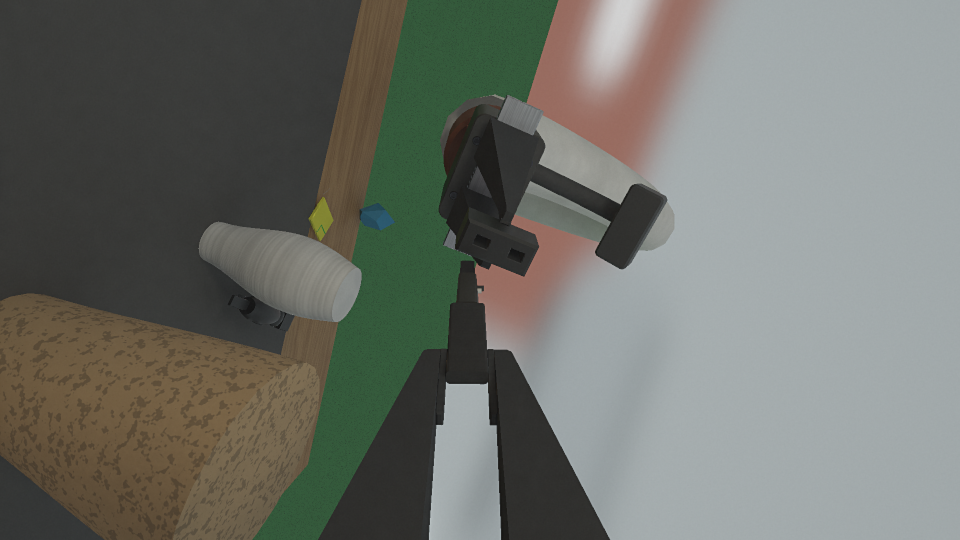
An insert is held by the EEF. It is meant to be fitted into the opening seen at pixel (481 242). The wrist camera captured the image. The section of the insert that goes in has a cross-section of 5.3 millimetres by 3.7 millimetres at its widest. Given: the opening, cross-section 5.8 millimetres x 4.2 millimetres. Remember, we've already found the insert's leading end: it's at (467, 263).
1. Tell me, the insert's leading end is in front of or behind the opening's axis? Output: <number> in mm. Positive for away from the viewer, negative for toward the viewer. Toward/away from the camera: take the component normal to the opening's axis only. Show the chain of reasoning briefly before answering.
Leading end at (467, 263), opening at (481, 242)
Gap along the axis ≈ 1.3 mm
Pushed straight in, it lands at (467, 262)
Its miss has a component of 20.7 px away from the viewer
Scale that way ≈ 2.46 px/mm
Offset = 20.7 / 2.46 = 8.4 mm
Answer: 8.4
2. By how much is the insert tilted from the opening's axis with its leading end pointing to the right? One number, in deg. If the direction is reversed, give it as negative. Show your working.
Leading end at (467, 263)
50 mm back along its center line: (467, 332)
If it were straight, that would be at (465, 325)
The difference has a component of 2.0 px to the right
At about 3.32 px/mm, that's 2.0 / 3.32 = 0.6 mm
Its back end leans asin(0.6 / 50) = 1° that way, so its leading end points to the left
Answer: -1
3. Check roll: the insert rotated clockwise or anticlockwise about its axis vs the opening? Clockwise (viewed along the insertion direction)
anticlockwise
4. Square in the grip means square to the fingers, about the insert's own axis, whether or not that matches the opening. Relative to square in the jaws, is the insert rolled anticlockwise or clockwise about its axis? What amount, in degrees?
0 degrees
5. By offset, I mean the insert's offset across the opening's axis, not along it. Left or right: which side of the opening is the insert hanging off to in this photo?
left
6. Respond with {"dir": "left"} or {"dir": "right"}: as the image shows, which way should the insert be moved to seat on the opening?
{"dir": "right"}
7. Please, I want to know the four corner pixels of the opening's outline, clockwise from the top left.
(476, 234), (491, 240), (486, 249), (472, 244)
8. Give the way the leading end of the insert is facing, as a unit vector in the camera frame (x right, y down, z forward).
[-0.02, -0.42, 0.91]
